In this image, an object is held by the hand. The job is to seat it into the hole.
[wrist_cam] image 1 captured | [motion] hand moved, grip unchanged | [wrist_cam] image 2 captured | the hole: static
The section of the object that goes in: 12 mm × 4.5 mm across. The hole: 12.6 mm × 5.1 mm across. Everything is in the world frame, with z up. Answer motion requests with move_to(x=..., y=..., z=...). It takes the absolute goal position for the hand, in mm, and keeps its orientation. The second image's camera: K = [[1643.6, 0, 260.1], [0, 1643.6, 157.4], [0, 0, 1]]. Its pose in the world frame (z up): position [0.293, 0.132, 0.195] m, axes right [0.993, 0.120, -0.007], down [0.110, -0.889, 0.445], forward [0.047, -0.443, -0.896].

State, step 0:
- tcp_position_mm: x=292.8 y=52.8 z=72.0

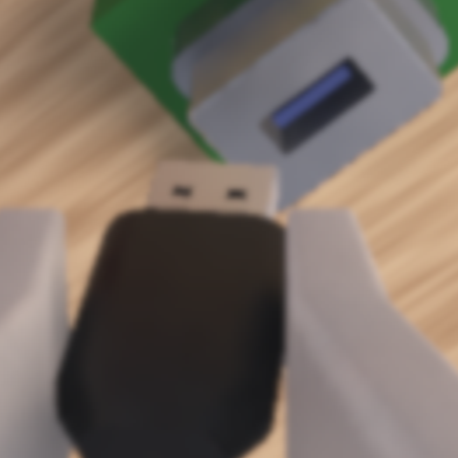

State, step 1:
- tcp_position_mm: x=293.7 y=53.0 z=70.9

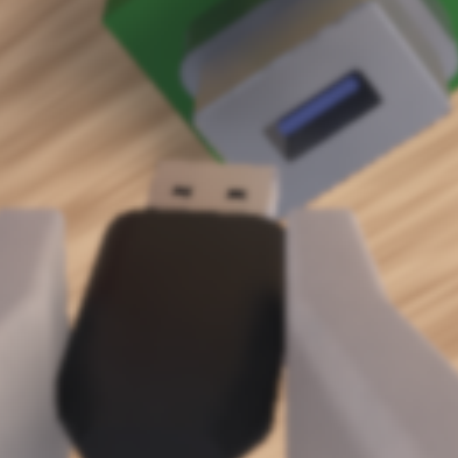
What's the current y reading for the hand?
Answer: 53.0 mm
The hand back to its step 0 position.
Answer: move_to(x=292.8, y=52.8, z=72.0)
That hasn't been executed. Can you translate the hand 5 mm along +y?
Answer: move_to(x=293.7, y=58.0, z=70.9)
